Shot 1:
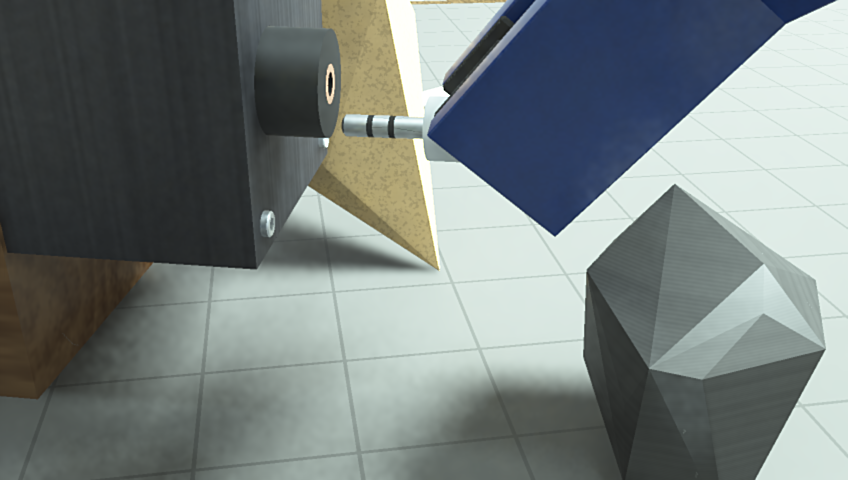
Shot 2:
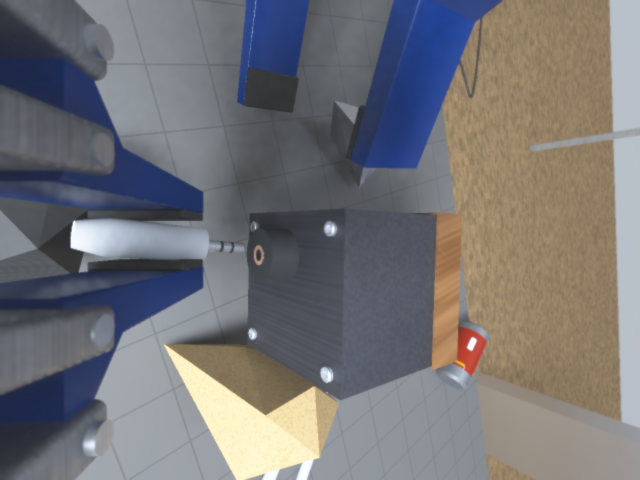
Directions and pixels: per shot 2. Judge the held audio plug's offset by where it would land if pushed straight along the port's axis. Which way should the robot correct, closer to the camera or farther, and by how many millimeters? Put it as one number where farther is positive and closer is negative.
-6.0 mm
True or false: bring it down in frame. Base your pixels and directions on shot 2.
True
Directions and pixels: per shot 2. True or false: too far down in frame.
False
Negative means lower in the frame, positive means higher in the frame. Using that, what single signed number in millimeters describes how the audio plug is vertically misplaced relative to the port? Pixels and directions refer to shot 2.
+2.3 mm
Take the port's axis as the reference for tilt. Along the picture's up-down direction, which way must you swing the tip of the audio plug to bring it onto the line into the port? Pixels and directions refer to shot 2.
Upward
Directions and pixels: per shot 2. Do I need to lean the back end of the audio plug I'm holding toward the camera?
No.
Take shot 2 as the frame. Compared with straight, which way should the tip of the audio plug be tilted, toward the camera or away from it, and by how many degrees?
Toward the camera, 3.0°
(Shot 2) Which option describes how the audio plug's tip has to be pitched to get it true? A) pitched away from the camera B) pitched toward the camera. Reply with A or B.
B
